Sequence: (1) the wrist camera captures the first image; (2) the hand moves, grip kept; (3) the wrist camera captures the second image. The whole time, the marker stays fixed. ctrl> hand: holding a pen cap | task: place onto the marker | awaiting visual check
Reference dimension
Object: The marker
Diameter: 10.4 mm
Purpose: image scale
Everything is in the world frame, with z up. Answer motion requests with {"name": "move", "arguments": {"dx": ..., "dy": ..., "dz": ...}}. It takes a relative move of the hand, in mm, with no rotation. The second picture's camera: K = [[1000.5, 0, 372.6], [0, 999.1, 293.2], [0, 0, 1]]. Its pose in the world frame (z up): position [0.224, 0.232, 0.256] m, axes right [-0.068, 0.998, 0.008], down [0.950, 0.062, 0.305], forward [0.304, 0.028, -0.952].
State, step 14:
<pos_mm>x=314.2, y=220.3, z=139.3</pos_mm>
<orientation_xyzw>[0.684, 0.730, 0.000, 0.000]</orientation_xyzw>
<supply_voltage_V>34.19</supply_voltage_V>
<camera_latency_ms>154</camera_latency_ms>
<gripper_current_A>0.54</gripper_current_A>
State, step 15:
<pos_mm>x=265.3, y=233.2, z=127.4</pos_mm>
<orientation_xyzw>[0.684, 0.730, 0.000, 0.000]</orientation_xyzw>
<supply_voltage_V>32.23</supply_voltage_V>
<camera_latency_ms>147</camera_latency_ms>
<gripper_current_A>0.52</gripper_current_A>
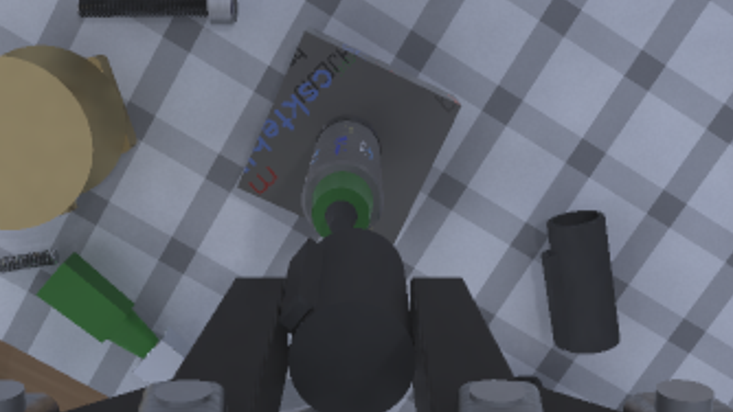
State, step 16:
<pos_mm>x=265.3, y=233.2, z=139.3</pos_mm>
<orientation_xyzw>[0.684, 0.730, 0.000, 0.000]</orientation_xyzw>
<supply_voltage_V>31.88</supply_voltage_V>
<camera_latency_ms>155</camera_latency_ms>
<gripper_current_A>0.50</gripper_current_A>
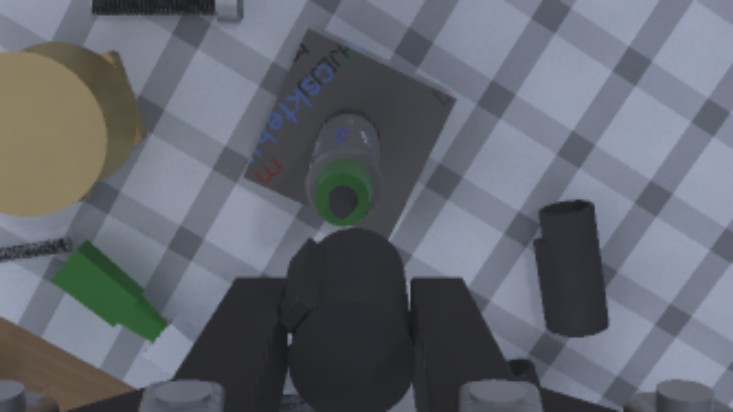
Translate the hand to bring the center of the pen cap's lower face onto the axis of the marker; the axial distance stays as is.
{"name": "move", "arguments": {"dx": -3.2, "dy": -2.6, "dz": 0.0}}
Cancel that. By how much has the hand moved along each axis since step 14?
x=-48.9, y=12.9, z=0.0
